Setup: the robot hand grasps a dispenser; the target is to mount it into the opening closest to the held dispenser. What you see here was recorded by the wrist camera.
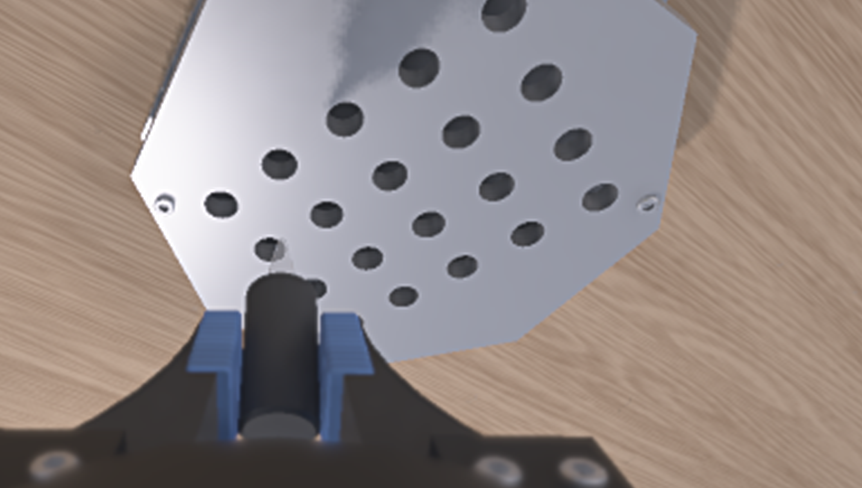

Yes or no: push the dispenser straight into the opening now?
No. Move the dispenser 1 mm left and 3 mm closer to the camera. Then slide it straight in.
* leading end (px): [282, 240]
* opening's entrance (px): [279, 165]
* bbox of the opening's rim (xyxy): [261, 149, 297, 180]
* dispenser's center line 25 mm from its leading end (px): [281, 318]
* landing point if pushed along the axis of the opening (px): [283, 174]
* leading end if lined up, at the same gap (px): [278, 230]
